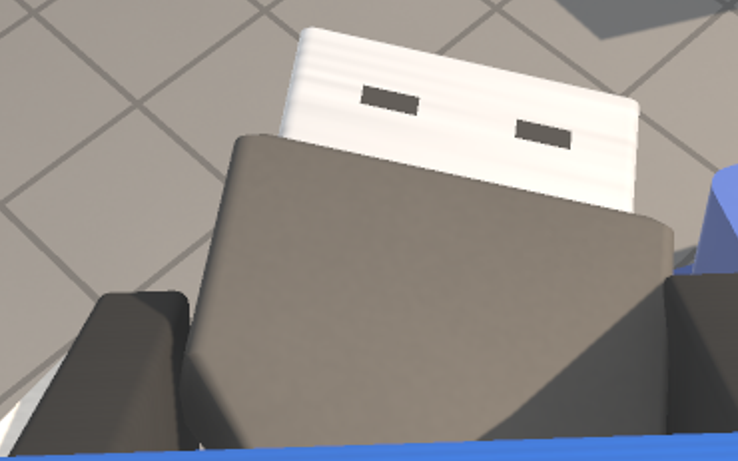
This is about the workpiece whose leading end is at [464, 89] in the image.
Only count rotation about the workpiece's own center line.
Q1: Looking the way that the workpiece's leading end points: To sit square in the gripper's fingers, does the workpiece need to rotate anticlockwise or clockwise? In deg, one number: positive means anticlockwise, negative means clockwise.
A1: +12
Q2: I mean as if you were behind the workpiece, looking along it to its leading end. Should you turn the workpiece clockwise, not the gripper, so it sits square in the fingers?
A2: No
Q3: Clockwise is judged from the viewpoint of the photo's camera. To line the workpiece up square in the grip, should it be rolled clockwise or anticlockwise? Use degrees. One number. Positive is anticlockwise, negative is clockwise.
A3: +12
